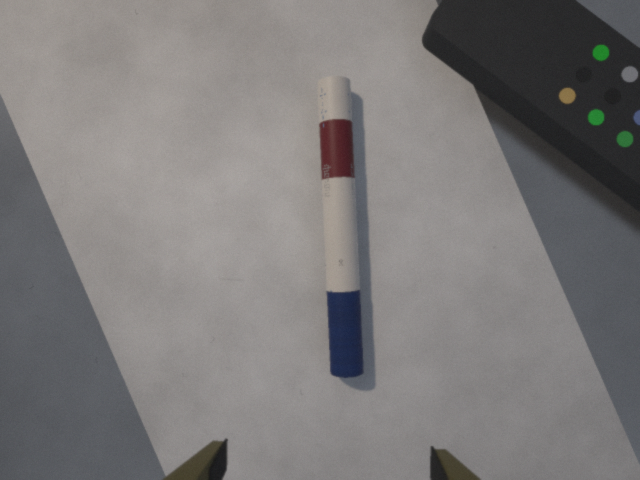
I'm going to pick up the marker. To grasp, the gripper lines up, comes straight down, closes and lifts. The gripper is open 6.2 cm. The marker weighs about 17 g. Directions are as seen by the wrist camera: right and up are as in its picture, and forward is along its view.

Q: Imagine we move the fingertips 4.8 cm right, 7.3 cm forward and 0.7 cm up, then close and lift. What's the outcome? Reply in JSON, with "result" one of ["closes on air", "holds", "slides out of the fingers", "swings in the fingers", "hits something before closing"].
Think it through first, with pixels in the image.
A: Open fingertips: (361, 362) and (492, 366)
Their height above the table: 0.9 cm
Way in: a finger hits the marker at (354, 374).
Answer: {"result": "hits something before closing"}
